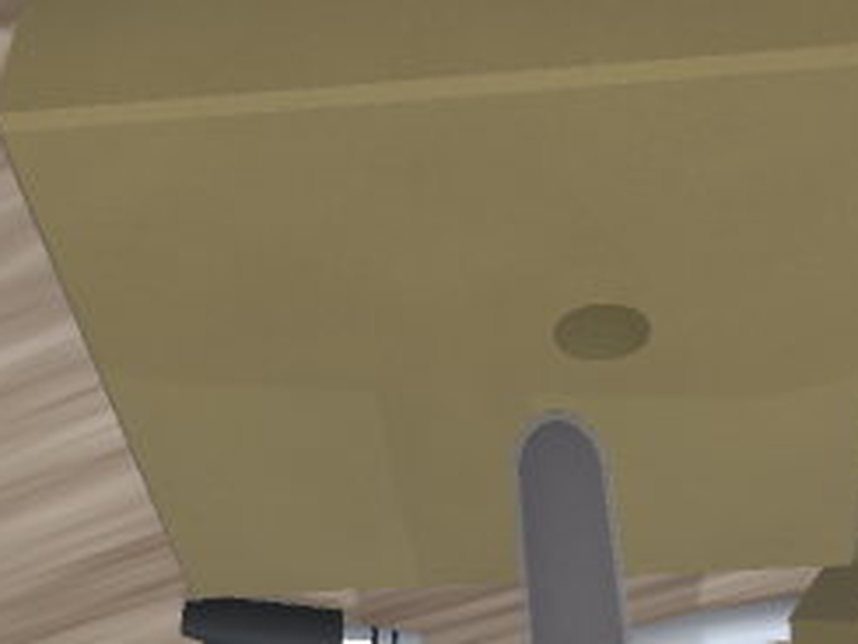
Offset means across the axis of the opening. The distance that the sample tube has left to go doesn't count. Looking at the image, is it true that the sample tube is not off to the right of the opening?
Yes
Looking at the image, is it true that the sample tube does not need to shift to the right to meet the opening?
No
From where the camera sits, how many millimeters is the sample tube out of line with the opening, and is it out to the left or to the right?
5 mm, to the left
